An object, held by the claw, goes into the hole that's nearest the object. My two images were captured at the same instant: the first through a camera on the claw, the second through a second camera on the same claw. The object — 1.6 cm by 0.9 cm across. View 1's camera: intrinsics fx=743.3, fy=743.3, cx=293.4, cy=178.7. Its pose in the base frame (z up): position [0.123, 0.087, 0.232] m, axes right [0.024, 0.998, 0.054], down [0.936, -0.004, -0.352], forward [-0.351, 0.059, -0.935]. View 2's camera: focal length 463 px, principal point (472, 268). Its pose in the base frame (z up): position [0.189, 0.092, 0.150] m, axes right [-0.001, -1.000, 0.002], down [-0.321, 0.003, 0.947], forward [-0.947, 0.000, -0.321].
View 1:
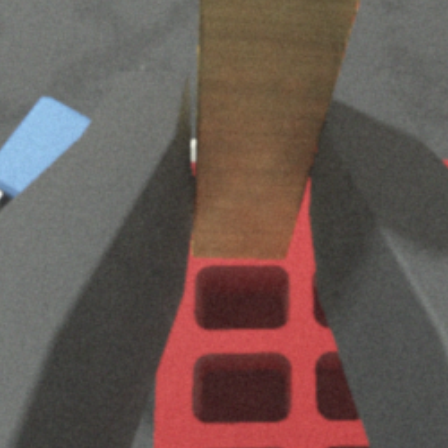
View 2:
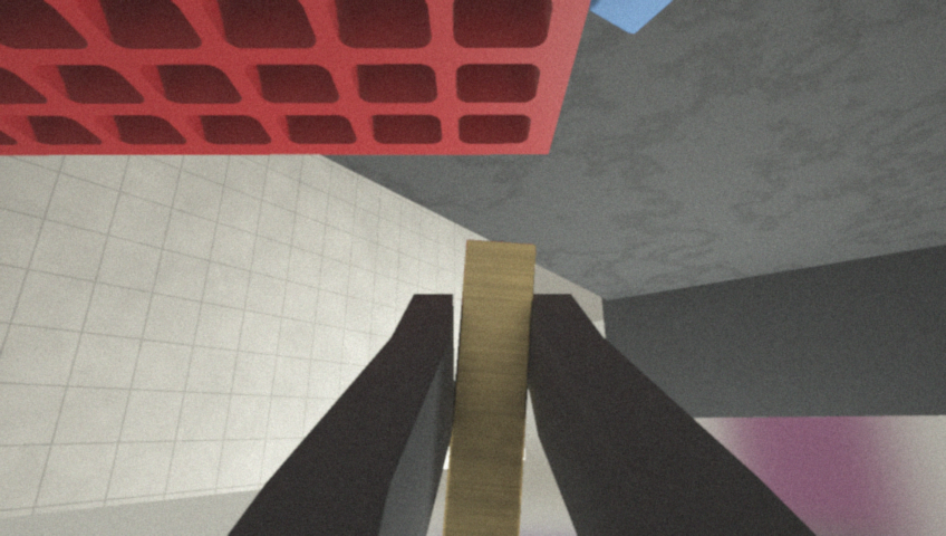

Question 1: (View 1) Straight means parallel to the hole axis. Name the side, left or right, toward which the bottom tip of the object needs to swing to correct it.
right

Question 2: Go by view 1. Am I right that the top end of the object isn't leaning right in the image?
No

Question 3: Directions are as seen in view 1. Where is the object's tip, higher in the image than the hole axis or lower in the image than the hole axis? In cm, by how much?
0.14 cm higher

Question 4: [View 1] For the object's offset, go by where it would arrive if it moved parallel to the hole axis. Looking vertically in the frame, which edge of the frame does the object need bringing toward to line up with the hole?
The bottom edge

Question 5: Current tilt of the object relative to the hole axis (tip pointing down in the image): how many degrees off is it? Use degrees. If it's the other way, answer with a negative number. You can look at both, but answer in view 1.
10

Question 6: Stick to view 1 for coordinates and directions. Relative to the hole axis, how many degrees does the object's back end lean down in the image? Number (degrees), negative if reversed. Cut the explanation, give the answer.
-10
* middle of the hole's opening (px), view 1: (242, 297)
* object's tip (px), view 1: (239, 235)
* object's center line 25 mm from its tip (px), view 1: (251, 157)
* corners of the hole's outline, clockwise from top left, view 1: (195, 265), (289, 264), (291, 329), (193, 330)
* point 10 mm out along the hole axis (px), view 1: (242, 287)
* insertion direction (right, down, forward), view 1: [-0.05, 0.35, 0.93]
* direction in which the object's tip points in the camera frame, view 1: [-0.13, 0.51, 0.85]
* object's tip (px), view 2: (500, 245)
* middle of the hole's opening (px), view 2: (497, 84)
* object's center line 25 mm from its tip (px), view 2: (492, 353)
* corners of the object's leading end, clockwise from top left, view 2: (466, 239), (536, 244), (531, 251), (466, 246)
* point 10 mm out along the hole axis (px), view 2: (497, 116)
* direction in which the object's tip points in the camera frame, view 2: [0.08, -0.99, 0.15]
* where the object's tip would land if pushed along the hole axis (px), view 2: (496, 88)
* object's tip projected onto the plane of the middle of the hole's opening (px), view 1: (242, 290)
